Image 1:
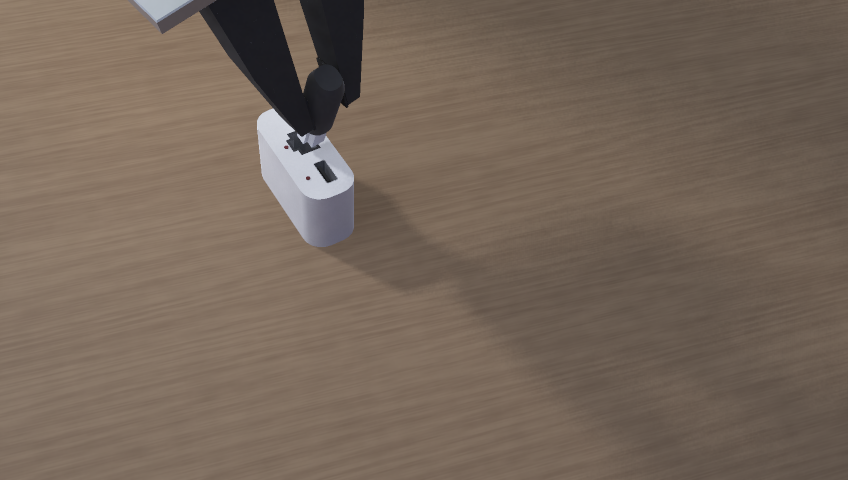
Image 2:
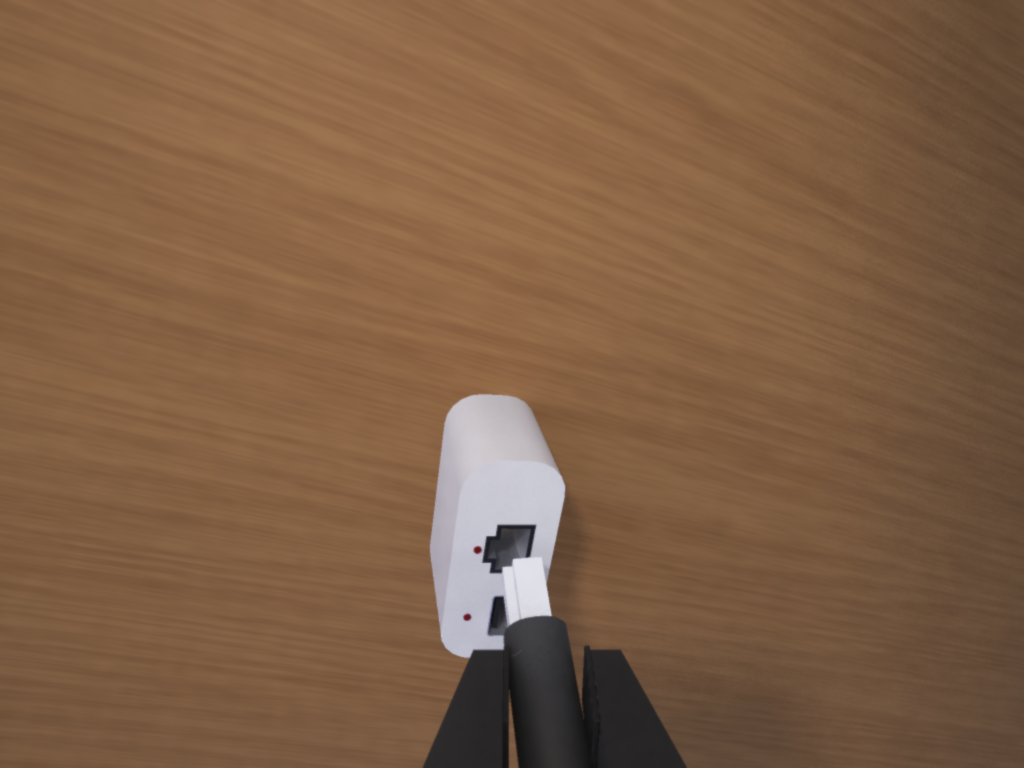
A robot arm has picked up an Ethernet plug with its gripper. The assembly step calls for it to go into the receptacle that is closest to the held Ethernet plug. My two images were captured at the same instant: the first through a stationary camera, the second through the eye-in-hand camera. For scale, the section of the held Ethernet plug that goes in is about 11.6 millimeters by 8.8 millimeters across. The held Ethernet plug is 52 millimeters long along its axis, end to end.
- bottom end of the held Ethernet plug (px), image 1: (310, 134)
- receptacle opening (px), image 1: (303, 140)
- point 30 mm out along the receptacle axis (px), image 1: (301, 91)
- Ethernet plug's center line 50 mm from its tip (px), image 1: (327, 80)
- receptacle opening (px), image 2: (512, 549)
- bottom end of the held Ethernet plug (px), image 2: (525, 569)
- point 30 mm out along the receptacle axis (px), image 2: (540, 643)
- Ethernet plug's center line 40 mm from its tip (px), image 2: (552, 752)
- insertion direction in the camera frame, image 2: [-0.18, -0.43, 0.88]
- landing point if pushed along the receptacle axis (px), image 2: (521, 556)
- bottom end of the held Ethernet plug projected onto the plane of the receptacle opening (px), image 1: (310, 142)
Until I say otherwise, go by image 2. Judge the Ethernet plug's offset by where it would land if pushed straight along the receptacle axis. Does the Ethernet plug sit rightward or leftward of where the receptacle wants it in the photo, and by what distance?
Rightward, 1.5 mm
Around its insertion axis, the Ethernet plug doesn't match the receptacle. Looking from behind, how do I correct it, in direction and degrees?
Clockwise by 8°
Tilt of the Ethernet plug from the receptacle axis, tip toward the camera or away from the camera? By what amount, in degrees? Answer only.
toward, 19°
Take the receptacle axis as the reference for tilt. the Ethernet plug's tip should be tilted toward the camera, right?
no
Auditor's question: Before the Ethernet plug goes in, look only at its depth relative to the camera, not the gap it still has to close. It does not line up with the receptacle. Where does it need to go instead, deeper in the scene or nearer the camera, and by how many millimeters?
Nearer the camera, 2.8 mm
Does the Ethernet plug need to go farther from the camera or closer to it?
Closer to the camera, by 2.8 mm.
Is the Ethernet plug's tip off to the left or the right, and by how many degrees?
The right, 7°
